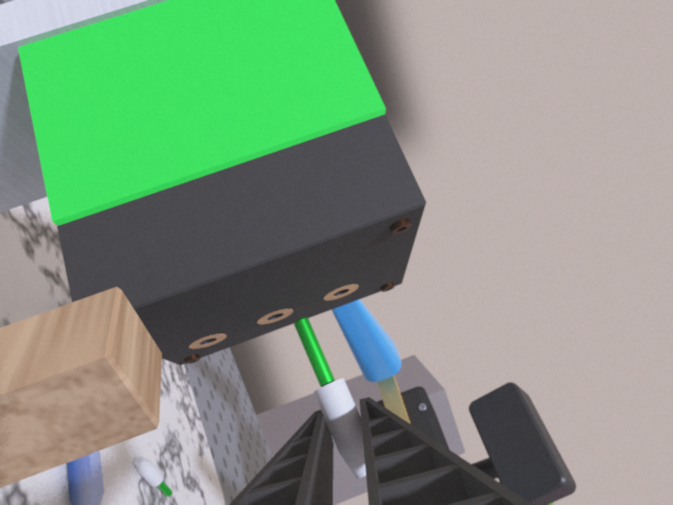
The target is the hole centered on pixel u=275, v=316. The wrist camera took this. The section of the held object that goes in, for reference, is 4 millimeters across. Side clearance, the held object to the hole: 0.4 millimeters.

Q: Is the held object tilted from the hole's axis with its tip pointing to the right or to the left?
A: Left
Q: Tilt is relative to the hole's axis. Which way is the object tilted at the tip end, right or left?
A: Left
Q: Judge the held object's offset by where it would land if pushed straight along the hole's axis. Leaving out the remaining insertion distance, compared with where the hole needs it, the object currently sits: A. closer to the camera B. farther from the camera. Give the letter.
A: A
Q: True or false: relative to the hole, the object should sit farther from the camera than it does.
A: True
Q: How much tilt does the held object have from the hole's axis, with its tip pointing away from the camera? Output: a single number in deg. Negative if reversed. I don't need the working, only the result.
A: -1
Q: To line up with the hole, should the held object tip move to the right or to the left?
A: Left
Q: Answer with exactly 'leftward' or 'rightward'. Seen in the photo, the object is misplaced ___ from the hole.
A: rightward
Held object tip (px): x=300, y=319
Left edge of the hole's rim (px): x=267, y=319
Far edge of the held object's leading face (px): x=300, y=320
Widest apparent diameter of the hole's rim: 18 px
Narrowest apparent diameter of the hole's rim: 4 px
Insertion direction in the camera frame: [-0.34, -0.88, 0.32]
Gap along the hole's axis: 4.4 mm
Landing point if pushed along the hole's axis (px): x=294, y=303
